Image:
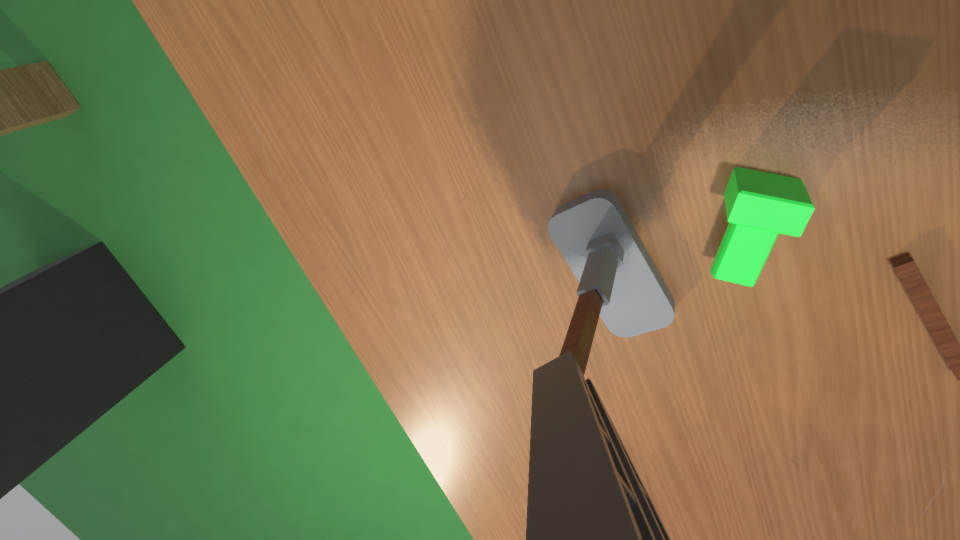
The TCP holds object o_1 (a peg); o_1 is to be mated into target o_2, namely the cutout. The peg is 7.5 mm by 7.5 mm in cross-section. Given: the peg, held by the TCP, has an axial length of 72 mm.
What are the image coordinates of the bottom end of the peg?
(591, 298)
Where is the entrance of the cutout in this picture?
(592, 298)
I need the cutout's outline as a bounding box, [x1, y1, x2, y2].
[580, 288, 604, 307]
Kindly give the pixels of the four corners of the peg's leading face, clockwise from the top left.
(579, 294), (594, 289), (602, 302), (587, 307)
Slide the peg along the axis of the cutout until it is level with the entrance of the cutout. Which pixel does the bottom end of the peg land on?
(591, 296)
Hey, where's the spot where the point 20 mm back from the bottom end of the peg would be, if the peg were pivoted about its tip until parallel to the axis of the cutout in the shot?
(583, 325)
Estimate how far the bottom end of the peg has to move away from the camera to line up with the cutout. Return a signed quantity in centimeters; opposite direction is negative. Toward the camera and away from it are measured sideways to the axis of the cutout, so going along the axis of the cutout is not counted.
+0.1
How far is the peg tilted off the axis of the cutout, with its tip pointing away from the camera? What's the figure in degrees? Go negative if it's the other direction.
+2.0
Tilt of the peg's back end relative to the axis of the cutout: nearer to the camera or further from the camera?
Nearer
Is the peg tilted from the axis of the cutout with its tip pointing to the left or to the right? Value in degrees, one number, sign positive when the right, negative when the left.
+0.6
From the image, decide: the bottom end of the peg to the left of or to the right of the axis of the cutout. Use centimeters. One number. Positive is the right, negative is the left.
-0.1
